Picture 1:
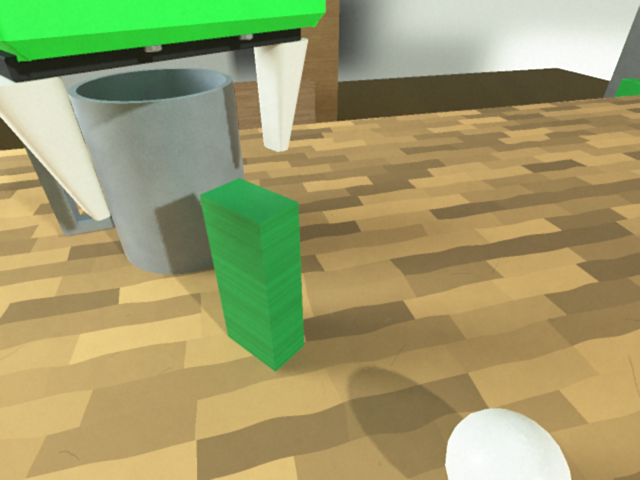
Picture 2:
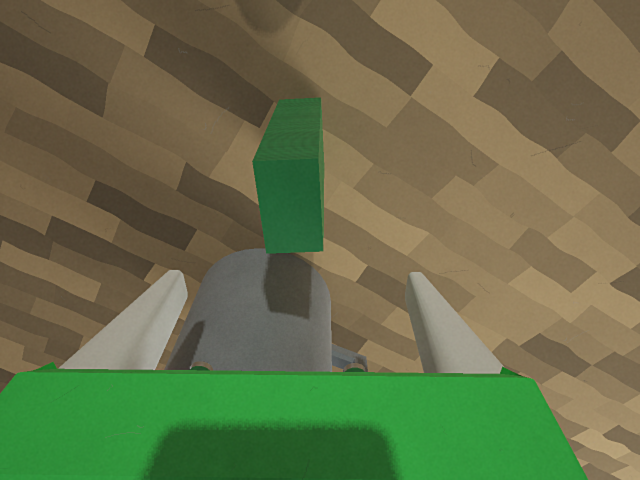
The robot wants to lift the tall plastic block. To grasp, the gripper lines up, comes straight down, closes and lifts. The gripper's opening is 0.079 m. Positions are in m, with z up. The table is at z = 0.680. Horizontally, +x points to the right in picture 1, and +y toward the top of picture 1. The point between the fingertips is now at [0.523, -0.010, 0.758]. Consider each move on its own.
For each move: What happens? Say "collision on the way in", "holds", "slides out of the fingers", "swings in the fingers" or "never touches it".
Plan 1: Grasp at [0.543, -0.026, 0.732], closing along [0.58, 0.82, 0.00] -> holds
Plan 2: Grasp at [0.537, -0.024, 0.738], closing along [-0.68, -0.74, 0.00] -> holds
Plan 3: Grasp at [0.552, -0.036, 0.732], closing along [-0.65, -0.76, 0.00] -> holds
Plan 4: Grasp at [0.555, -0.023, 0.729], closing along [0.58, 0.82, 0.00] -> holds
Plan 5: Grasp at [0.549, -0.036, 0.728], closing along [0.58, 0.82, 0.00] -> holds
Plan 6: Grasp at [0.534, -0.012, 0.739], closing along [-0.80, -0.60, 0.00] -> slides out of the fingers
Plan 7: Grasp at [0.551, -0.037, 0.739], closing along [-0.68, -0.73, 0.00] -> holds
